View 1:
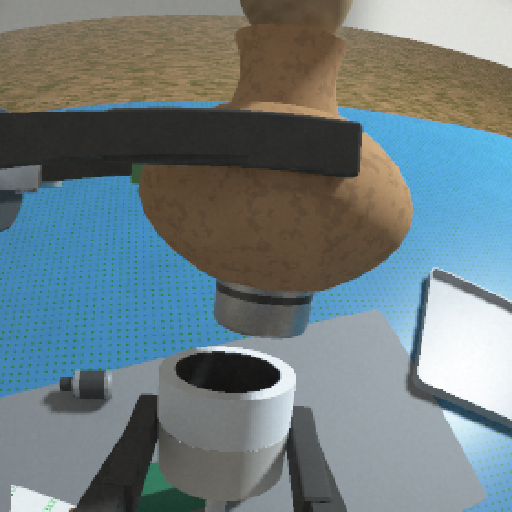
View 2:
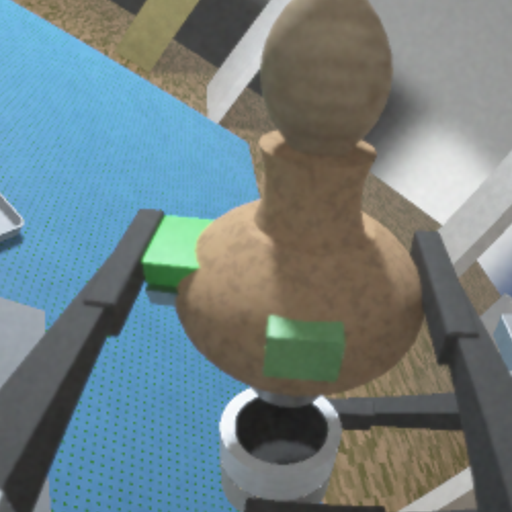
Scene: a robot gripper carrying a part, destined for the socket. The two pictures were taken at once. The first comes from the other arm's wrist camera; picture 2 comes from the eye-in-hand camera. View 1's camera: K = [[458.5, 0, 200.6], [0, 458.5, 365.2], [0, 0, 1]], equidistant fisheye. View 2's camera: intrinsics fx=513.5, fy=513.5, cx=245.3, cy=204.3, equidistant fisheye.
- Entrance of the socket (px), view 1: (228, 370)
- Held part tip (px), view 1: (260, 322)
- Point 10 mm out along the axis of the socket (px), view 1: (231, 325)
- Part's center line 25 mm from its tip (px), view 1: (275, 201)
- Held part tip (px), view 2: (287, 378)
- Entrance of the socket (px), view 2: (281, 426)
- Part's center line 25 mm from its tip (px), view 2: (299, 293)
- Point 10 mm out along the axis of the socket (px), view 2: (284, 400)
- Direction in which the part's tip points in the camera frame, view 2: [-0.06, 0.90, 0.43]
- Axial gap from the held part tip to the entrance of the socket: 11 mm
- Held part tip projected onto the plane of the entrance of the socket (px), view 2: (283, 408)
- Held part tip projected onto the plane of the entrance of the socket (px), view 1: (255, 372)
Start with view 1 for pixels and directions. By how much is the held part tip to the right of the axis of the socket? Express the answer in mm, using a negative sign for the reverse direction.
+6
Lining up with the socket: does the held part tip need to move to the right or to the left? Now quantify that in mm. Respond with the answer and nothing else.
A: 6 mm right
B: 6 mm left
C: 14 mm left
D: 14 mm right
B
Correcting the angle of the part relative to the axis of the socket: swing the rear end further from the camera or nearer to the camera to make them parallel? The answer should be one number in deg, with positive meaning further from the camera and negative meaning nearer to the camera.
+1
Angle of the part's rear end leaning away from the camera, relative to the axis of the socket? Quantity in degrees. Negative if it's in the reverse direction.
-1
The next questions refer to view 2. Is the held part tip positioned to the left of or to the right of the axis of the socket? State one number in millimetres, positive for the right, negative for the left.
0
